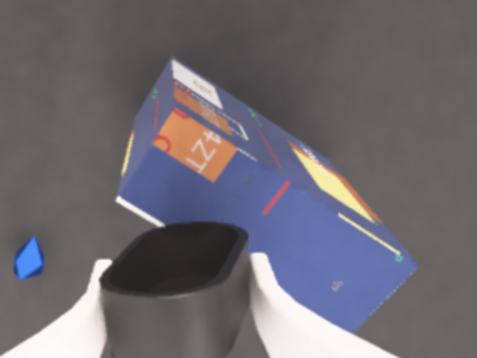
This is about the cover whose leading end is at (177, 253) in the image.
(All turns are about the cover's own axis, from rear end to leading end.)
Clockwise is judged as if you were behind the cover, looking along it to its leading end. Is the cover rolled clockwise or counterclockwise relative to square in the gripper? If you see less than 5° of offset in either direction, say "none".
counterclockwise

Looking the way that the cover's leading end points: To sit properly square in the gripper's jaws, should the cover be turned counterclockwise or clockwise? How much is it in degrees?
clockwise, 16°
